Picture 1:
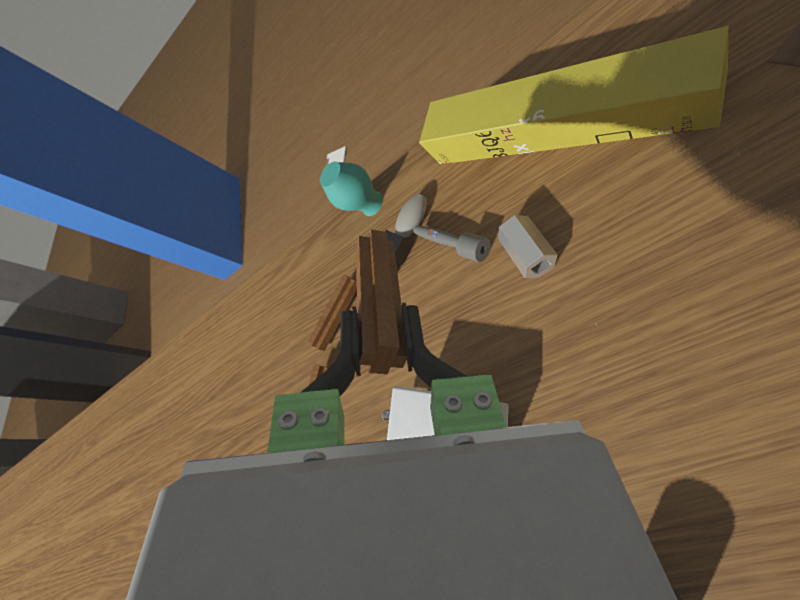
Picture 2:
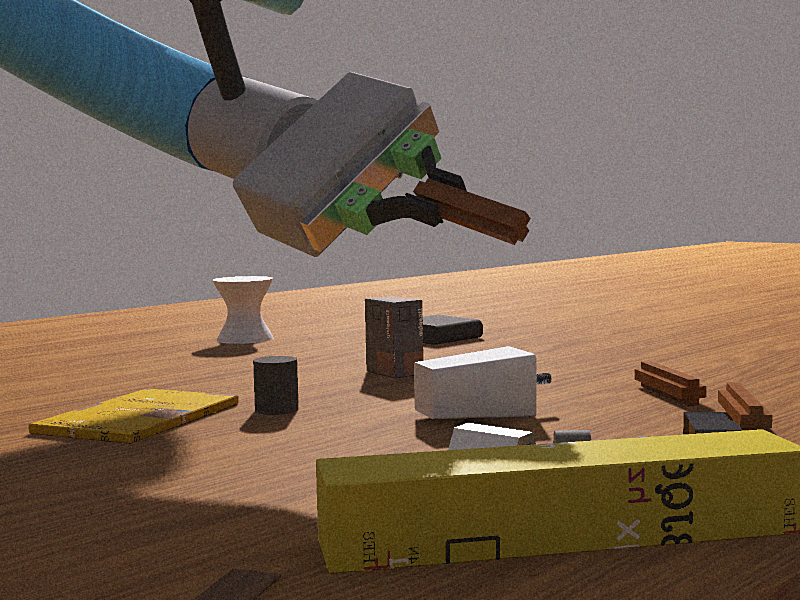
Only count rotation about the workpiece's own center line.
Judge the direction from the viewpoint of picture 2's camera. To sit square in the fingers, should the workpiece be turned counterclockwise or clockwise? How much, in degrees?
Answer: clockwise, 16 degrees
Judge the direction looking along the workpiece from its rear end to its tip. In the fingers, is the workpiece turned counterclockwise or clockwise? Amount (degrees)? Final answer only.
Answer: clockwise, 16 degrees
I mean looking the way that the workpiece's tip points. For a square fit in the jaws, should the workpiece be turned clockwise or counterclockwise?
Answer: counterclockwise
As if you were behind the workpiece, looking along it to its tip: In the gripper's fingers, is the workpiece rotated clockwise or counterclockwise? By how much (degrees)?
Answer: clockwise, 16 degrees
